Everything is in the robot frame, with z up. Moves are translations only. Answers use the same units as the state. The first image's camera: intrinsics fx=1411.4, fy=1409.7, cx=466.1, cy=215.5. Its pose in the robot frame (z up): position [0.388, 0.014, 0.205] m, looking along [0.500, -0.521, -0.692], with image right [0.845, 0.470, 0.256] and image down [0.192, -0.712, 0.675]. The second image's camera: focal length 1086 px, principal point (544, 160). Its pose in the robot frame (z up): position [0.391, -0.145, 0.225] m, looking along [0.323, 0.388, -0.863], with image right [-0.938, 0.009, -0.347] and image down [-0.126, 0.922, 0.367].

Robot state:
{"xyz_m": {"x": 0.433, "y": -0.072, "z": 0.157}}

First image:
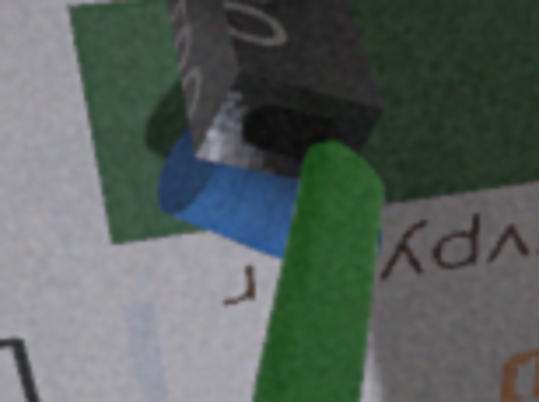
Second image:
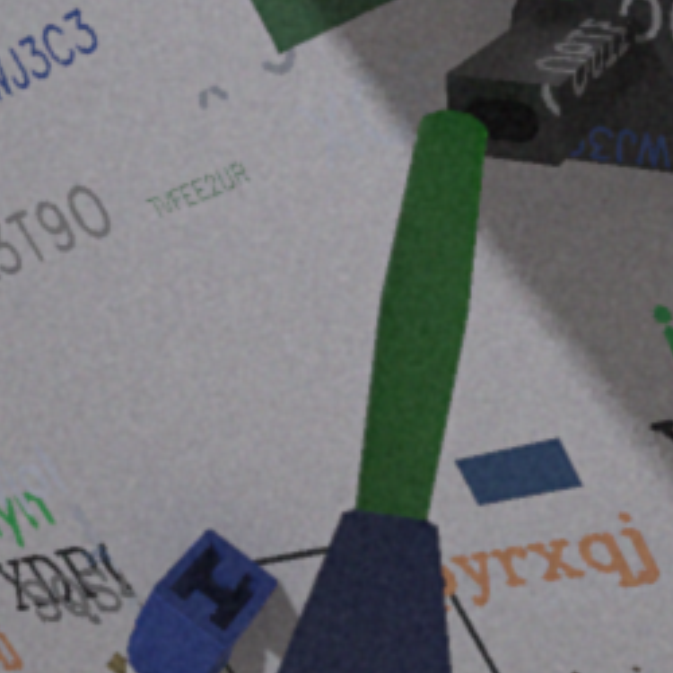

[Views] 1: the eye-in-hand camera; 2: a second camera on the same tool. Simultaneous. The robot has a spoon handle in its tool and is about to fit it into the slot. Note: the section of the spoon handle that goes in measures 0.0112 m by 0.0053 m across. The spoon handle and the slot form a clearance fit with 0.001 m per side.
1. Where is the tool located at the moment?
{"x": 0.433, "y": -0.072, "z": 0.157}
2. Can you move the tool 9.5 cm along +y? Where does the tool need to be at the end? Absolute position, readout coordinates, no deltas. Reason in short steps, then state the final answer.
Now at {"x": 0.433, "y": -0.072, "z": 0.157}
Move by {"x": 0.000, "y": 0.095, "z": 0.000}
x: 0.433 + 0.000 = 0.433
y: -0.072 + 0.095 = 0.023
z: 0.157 + 0.000 = 0.157
=> {"x": 0.433, "y": 0.023, "z": 0.157}
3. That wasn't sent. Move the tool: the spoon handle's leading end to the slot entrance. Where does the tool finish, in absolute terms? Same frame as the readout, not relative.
{"x": 0.426, "y": -0.072, "z": 0.154}
